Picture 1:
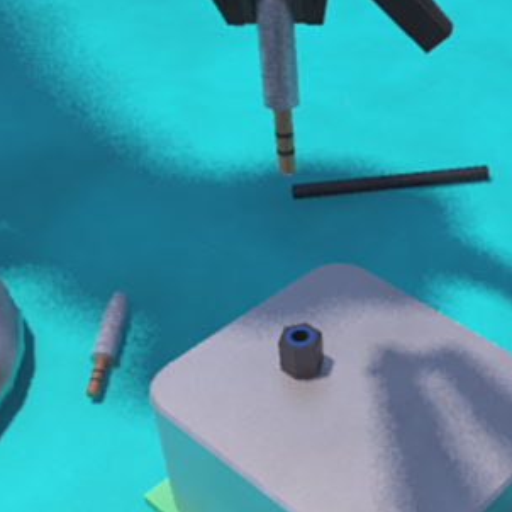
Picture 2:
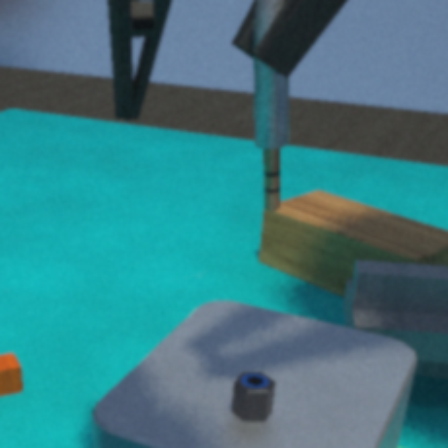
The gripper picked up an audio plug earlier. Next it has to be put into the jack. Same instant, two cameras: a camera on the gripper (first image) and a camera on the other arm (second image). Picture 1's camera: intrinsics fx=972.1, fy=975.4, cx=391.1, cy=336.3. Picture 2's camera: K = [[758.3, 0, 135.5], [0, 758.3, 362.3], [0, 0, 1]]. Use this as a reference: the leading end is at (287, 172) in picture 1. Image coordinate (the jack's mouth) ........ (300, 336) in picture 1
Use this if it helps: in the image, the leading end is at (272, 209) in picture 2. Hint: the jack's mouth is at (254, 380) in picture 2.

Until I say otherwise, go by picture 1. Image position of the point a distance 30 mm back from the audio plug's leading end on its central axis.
(274, 16)

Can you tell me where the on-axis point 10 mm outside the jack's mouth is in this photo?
(297, 302)

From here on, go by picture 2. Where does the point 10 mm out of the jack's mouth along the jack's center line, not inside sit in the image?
(258, 344)

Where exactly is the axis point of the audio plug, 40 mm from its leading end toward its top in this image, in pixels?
(270, 3)

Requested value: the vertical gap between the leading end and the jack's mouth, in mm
43.1 mm

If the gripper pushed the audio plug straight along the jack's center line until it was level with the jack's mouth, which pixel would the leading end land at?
(255, 381)

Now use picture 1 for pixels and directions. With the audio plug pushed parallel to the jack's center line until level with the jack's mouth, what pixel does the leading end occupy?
(299, 336)

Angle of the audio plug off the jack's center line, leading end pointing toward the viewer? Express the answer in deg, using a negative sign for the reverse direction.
7

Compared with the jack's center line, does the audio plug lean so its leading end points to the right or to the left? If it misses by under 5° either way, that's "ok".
ok

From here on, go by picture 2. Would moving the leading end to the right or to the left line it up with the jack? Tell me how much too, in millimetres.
0.0 mm

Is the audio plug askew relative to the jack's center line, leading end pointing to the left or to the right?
right
